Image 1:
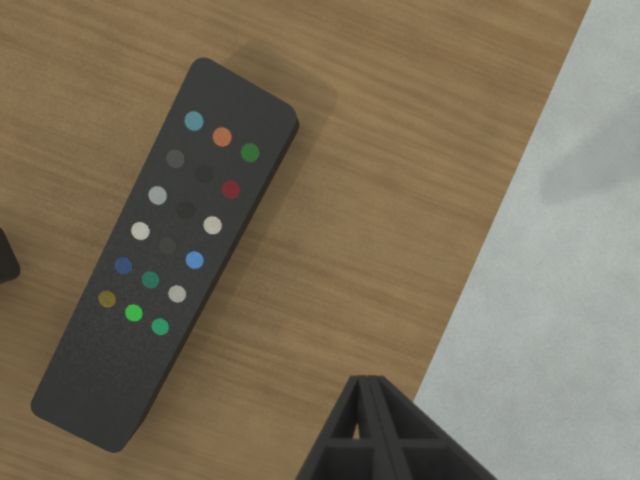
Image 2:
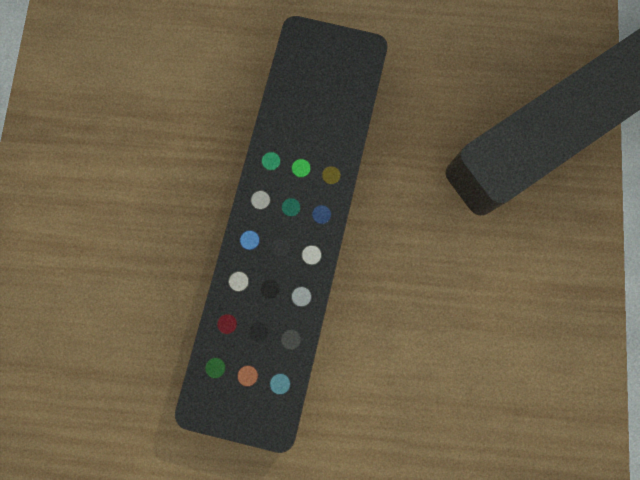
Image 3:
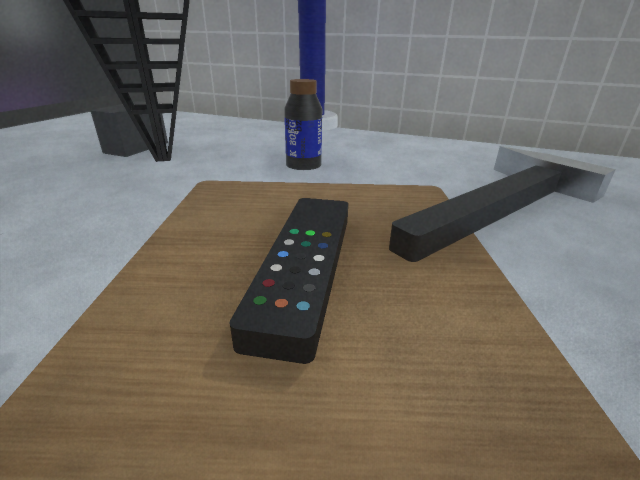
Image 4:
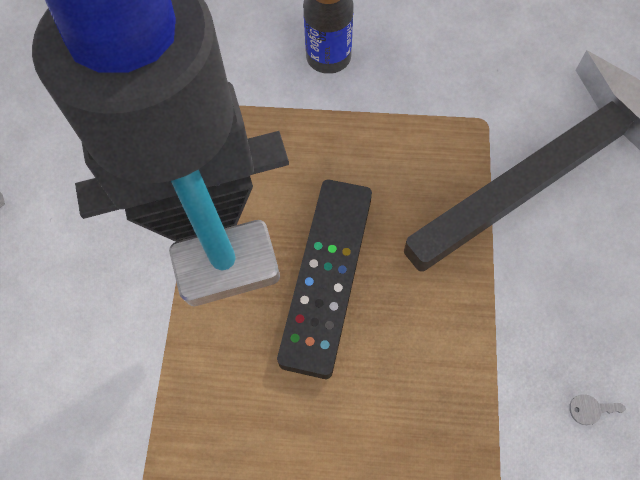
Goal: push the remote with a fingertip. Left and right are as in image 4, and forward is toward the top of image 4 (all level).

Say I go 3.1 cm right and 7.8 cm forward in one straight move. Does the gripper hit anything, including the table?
No
